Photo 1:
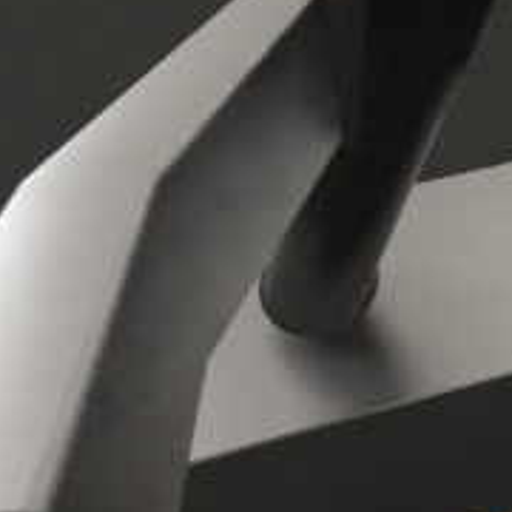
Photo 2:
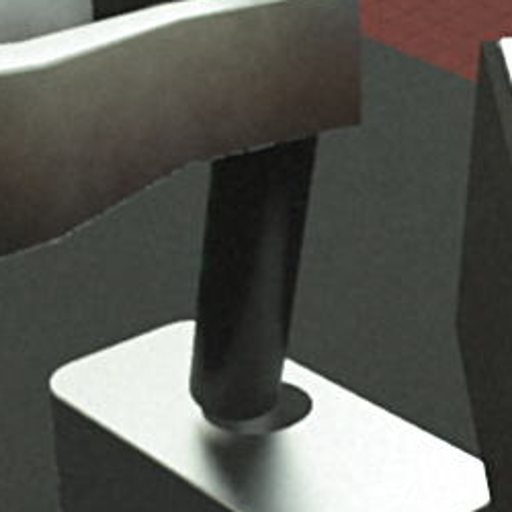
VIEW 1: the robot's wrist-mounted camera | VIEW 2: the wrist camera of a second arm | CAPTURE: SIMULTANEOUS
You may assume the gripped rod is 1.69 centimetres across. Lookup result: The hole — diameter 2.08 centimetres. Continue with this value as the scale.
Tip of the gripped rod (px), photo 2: [234, 387]
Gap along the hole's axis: 0.48 cm
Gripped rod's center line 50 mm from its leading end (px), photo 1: [393, 81]
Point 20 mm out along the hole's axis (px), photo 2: [252, 307]
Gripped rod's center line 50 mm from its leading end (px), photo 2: [261, 172]
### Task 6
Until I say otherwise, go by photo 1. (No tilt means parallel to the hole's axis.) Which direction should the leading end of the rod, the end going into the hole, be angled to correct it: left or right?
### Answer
right
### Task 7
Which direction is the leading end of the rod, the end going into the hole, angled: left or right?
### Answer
left
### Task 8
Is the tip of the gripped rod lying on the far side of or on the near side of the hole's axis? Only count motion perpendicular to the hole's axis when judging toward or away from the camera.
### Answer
Near side
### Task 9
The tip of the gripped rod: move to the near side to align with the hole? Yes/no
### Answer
No
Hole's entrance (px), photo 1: [319, 280]
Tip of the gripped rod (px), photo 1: [314, 286]
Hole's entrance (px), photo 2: [257, 405]
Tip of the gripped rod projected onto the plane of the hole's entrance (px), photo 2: [235, 411]
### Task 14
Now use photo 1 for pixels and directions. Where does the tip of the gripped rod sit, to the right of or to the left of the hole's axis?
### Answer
Left
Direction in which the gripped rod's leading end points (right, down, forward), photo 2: [-0.10, 0.77, 0.63]
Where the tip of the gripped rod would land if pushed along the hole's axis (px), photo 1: [316, 303]
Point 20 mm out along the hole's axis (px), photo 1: [308, 208]
